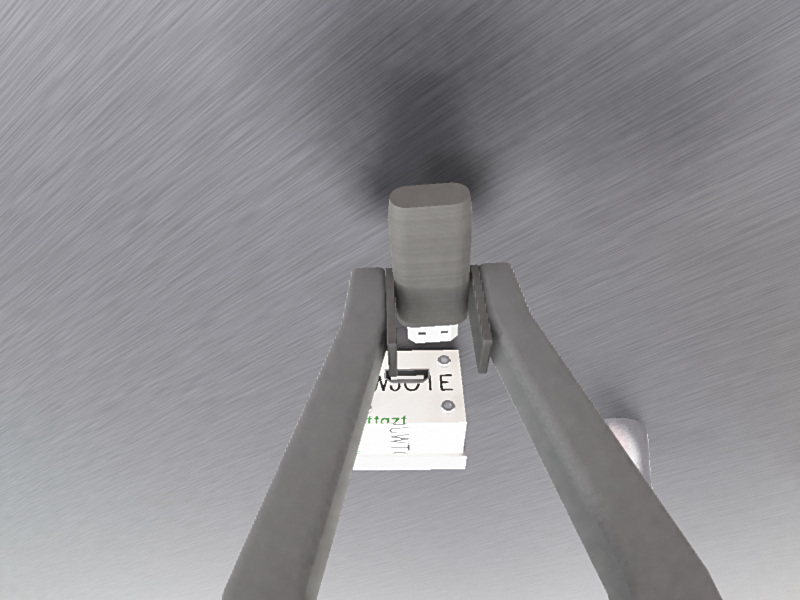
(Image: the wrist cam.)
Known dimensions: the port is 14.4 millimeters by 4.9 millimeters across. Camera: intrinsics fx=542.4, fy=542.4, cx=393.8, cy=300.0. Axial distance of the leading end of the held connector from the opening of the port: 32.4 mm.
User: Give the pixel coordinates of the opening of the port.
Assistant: [407, 376]
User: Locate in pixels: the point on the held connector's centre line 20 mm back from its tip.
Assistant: [431, 287]
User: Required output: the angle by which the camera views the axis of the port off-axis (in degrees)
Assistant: 37 degrees
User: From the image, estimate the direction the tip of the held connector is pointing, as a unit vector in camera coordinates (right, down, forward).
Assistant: [0.07, 0.67, 0.74]
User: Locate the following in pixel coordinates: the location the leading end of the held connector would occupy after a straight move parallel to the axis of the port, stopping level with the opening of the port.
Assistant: [430, 400]
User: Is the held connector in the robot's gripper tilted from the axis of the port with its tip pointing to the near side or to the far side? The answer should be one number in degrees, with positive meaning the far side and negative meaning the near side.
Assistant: +2
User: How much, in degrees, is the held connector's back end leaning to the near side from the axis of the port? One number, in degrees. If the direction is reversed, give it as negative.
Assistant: +2
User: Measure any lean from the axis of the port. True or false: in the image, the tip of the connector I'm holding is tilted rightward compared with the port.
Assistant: True
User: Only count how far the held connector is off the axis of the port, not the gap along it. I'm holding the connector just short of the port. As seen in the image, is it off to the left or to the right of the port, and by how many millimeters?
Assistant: To the right, 8 mm
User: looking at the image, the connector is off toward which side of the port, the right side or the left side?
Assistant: the right side
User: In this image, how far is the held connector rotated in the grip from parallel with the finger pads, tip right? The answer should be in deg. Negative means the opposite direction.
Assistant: +3
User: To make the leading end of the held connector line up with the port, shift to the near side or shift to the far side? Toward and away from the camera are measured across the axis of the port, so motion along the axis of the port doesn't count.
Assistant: Far side
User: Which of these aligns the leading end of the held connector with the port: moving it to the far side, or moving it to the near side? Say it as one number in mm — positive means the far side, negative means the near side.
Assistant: +10
